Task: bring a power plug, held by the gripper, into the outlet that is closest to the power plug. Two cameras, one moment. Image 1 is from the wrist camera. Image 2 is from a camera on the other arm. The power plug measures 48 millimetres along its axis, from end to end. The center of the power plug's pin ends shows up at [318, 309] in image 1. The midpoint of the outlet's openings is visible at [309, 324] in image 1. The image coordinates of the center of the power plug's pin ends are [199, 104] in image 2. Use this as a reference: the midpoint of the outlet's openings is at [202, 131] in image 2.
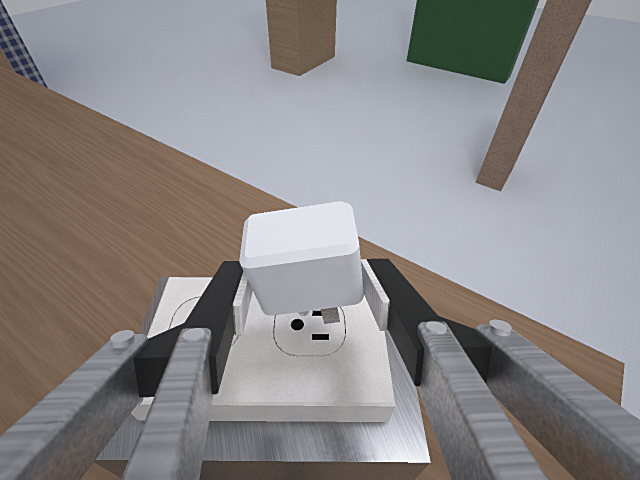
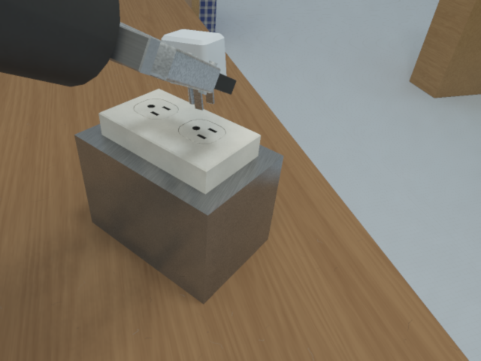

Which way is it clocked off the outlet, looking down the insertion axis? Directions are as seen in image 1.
Counterclockwise
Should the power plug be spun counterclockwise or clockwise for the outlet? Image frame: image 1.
Clockwise
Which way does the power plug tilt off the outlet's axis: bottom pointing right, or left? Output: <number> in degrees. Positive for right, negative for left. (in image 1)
8.5
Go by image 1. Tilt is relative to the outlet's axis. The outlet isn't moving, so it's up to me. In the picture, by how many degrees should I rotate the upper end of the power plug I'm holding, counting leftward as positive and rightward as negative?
-8.5°
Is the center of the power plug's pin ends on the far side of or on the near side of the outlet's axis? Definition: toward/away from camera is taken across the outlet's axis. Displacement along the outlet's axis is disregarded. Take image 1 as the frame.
Near side
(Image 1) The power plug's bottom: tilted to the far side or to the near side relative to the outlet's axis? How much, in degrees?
0.2° to the far side
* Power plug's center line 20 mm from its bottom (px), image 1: [310, 280]
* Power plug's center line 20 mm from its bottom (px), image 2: [196, 77]
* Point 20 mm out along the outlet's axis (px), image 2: [202, 107]
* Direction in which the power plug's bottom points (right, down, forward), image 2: [0.04, 0.84, 0.55]
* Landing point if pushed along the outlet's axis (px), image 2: [198, 137]
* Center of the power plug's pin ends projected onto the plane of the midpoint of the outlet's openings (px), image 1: [318, 341]
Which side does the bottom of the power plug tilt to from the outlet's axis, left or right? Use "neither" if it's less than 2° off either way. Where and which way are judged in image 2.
Right
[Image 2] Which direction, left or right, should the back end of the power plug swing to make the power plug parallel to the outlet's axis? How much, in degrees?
6.7° right
